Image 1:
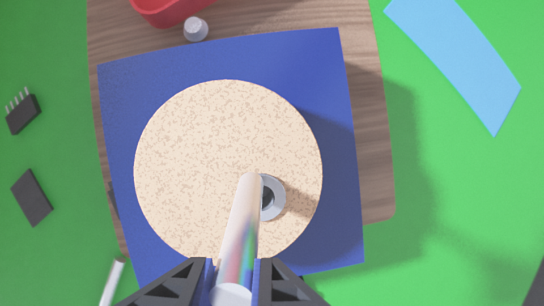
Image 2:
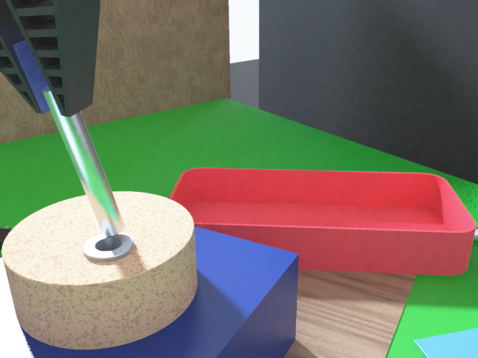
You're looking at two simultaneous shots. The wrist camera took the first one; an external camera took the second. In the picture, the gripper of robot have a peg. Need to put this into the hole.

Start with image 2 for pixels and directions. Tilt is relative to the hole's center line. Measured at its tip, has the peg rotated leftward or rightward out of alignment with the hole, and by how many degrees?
Rightward, 12°

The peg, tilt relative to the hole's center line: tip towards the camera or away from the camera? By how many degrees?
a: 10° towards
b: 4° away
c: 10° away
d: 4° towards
b

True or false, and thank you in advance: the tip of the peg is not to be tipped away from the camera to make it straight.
True

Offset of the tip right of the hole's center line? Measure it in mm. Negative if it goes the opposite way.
3.4

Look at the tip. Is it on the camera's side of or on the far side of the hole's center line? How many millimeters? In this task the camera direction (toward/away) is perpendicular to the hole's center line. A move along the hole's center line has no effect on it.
Far side, 8.7 mm

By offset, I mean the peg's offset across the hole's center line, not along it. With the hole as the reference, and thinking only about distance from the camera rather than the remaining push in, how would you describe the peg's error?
Further from the camera than the target

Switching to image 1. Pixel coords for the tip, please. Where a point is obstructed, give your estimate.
(251, 183)

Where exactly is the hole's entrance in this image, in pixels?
(261, 198)

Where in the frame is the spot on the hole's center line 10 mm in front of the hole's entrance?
(262, 203)

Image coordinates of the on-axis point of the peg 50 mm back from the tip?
(240, 243)

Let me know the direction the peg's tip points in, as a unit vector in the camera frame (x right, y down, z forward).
[0.01, -0.30, 0.96]

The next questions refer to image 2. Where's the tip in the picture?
(113, 228)

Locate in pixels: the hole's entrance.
(108, 244)

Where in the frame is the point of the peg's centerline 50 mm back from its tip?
(77, 140)

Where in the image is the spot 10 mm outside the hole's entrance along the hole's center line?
(106, 226)

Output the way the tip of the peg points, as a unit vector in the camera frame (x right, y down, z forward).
[0.20, 0.84, 0.50]

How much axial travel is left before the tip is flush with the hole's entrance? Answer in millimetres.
3.3 mm

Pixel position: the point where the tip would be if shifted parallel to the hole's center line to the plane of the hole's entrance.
(114, 234)

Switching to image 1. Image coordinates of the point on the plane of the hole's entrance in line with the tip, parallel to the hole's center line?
(251, 182)
